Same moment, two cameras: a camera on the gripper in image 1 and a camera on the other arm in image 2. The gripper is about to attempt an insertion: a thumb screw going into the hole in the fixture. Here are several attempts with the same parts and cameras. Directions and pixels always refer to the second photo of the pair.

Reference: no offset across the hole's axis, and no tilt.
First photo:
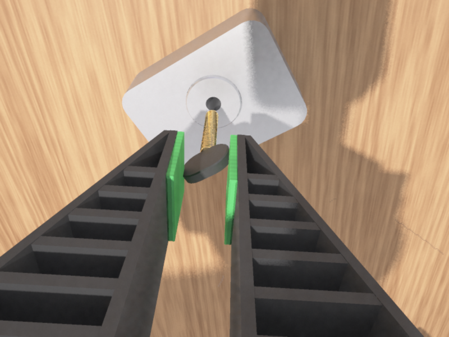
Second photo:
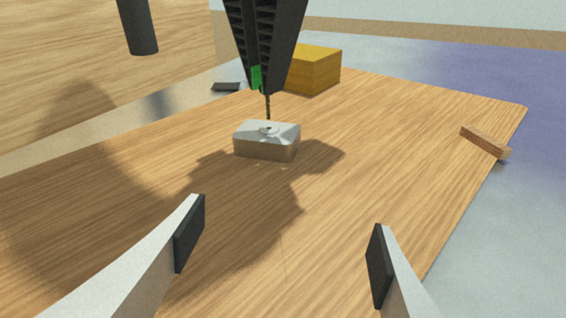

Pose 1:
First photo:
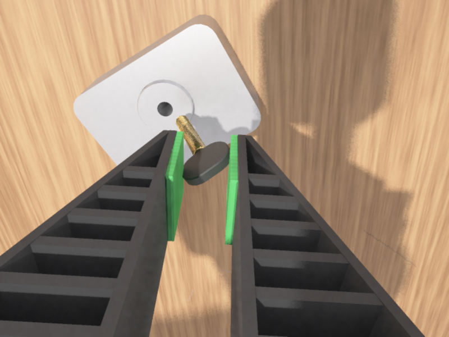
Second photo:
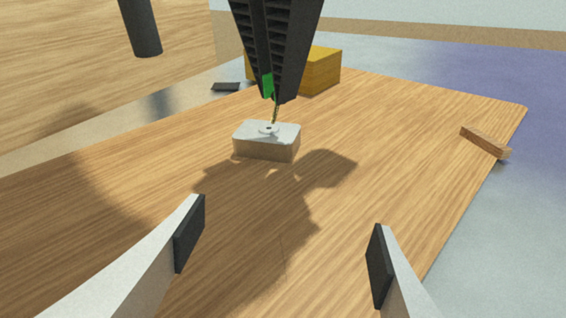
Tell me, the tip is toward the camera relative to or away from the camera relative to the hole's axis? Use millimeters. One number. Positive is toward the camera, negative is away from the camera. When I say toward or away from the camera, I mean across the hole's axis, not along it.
5
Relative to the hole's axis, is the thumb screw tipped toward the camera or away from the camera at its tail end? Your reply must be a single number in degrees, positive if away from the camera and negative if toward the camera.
-15
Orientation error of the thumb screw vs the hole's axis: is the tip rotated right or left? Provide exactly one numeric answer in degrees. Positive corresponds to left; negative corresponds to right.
13
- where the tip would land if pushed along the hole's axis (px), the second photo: x=273, y=130

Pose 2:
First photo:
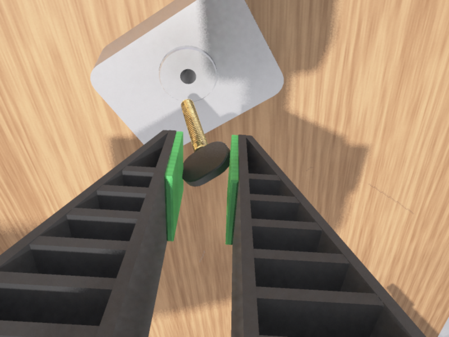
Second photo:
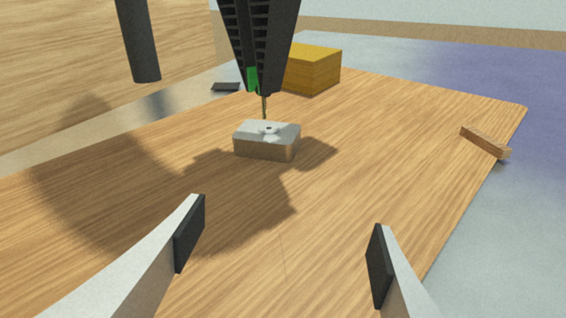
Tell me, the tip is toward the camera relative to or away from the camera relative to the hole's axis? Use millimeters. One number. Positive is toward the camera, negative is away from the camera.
2
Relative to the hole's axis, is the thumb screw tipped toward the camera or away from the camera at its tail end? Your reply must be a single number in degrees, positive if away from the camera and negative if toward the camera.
-11
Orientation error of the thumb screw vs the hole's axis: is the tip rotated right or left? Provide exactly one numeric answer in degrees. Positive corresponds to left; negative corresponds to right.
2
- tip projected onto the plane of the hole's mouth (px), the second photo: x=264, y=129
